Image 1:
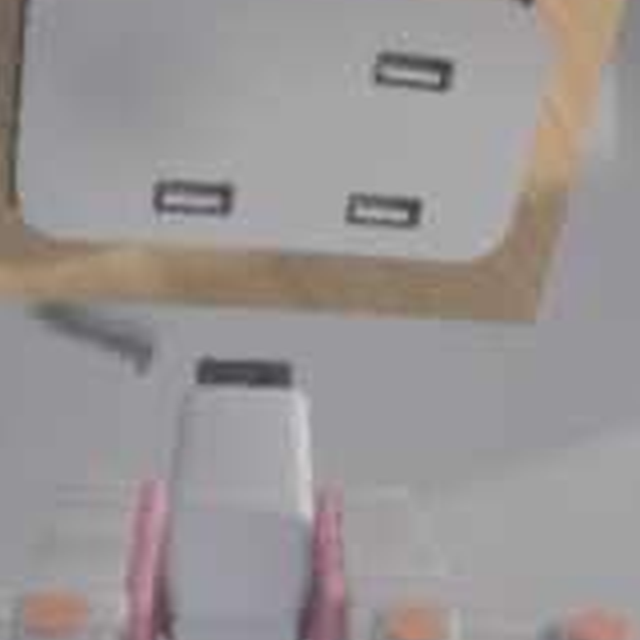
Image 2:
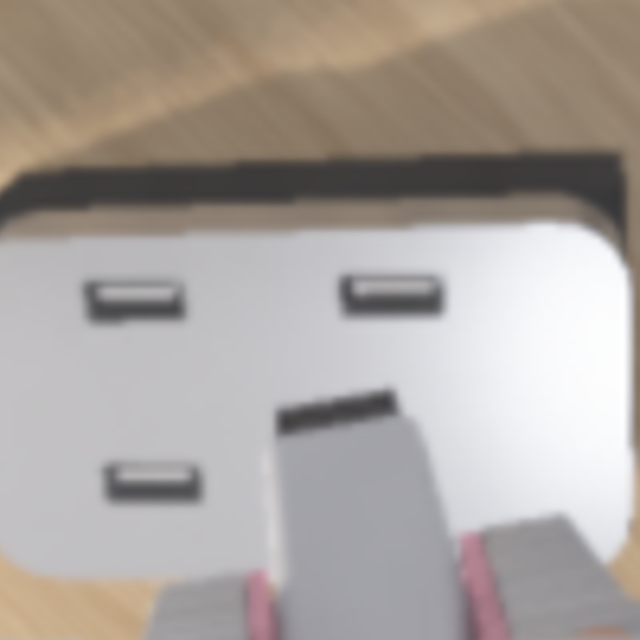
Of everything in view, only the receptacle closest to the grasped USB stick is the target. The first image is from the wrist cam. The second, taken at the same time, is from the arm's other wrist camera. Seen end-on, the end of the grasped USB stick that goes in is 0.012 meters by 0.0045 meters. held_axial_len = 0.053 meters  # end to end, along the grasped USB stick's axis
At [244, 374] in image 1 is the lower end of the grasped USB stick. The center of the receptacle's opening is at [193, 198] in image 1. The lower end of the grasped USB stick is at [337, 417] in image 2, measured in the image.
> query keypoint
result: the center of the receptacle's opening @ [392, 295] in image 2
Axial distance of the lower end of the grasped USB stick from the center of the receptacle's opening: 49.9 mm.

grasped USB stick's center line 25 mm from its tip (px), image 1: [240, 478]
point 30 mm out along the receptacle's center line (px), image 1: [222, 278]
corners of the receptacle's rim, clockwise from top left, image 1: [156, 181], [234, 185], [230, 214], [153, 210]
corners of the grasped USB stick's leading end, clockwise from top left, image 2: [273, 408], [394, 385], [401, 427], [281, 449]
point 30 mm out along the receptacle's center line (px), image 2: [364, 382]
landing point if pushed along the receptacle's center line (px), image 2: [389, 265]
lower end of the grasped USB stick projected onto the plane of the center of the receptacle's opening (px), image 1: [191, 219]
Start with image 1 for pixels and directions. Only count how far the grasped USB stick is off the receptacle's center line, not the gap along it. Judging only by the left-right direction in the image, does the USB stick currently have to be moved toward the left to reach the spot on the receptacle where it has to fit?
No
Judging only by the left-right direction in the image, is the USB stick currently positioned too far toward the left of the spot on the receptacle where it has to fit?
Yes
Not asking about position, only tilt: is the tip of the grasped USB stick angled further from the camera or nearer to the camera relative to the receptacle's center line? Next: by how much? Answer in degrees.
7 deg further
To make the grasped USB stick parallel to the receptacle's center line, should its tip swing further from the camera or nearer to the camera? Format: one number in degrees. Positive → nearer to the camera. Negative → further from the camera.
7
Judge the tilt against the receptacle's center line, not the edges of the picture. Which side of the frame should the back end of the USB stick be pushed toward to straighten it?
Right
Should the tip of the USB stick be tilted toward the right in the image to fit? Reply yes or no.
no
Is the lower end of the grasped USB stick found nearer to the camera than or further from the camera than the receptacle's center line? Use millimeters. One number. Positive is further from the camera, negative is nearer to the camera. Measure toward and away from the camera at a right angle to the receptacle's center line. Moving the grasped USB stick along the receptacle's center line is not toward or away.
3.6
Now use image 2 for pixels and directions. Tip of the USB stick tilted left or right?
Left
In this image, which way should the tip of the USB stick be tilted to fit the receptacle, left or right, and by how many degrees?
Right, 12 degrees
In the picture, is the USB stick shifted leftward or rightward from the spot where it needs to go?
It's shifted leftward.
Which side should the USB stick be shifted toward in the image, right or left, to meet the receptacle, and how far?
Right, 1.5 mm
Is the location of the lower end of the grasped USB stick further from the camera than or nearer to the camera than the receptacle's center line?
nearer
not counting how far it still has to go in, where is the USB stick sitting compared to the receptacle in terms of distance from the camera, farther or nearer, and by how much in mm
nearer, 3.6 mm
